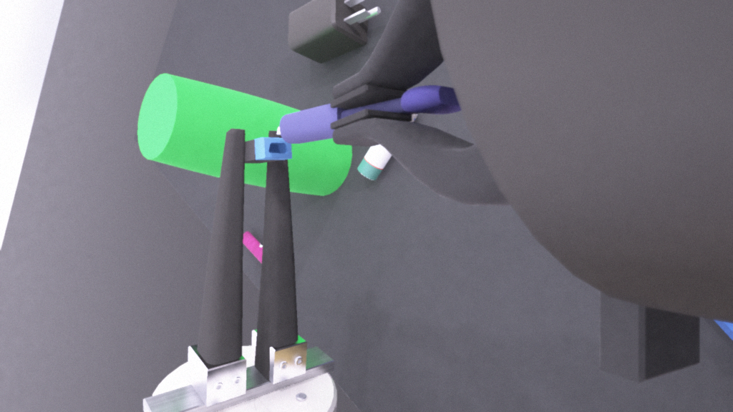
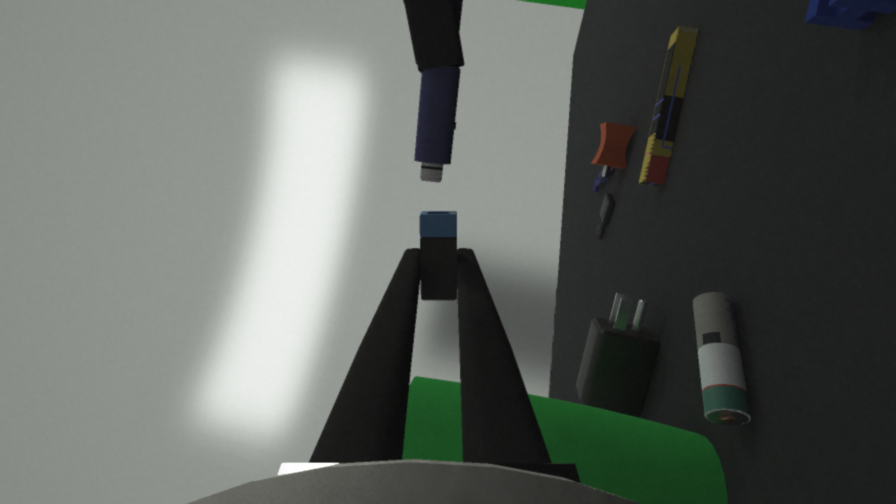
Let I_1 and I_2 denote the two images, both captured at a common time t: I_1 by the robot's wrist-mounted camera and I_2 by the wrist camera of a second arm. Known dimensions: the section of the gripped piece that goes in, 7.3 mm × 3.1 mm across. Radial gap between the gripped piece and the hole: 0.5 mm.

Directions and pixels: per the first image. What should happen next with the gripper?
Swing the gripped piece's back end 5.9° to the near side, pivoting on its tip. Shift the gripped piece 5.6 mm toward the bottom of the picture and 1.5 mm to the far side. Then push it straight in.
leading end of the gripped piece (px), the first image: [283, 131]
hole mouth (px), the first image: [278, 148]
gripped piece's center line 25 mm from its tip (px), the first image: [328, 122]
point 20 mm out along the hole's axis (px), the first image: [305, 142]
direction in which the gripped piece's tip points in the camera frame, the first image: [-0.71, 0.00, 0.70]
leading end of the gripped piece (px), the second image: [430, 181]
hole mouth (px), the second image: [438, 212]
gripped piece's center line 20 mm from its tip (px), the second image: [436, 119]
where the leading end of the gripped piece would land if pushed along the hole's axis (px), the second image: [430, 210]
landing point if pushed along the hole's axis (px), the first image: [271, 134]
